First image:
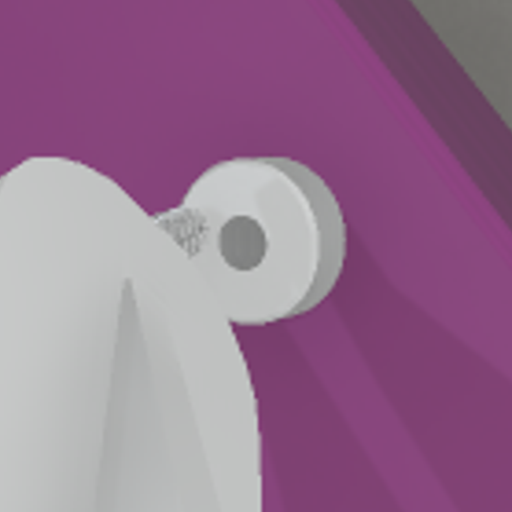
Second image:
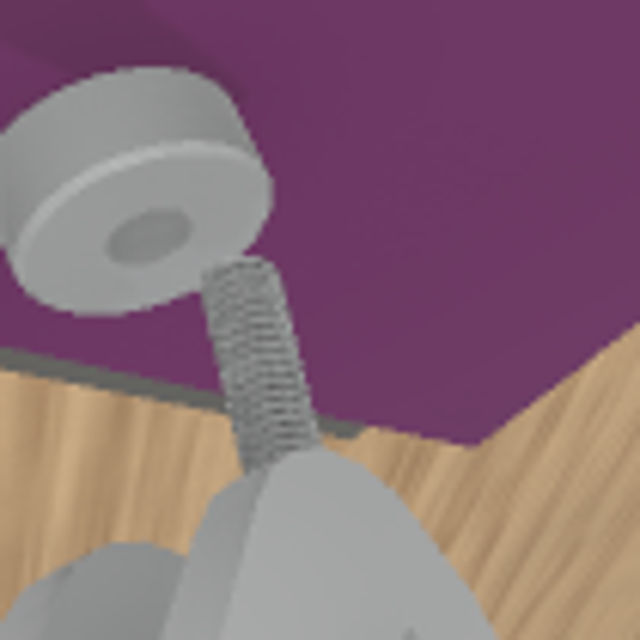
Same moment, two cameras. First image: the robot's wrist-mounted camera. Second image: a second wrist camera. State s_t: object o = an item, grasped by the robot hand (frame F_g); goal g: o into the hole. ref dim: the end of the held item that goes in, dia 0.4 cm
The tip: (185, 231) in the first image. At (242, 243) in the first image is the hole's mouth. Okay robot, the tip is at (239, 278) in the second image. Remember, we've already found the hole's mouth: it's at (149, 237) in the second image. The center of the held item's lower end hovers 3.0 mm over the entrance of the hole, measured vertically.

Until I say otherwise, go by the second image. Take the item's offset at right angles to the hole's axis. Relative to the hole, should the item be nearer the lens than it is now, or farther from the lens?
Nearer
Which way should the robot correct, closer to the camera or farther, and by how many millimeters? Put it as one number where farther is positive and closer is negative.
-1.5 mm
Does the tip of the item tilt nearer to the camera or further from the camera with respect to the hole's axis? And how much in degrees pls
5 degrees further
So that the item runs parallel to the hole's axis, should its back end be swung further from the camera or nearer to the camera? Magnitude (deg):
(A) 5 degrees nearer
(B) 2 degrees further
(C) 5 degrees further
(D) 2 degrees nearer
C
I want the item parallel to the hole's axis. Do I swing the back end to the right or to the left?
Right
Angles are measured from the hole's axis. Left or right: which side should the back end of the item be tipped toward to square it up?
Right
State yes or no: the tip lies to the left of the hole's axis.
No
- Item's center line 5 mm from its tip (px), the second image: (260, 365)
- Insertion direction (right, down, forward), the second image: [-0.45, -0.86, 0.25]
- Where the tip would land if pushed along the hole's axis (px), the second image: (214, 228)
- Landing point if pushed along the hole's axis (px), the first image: (206, 228)
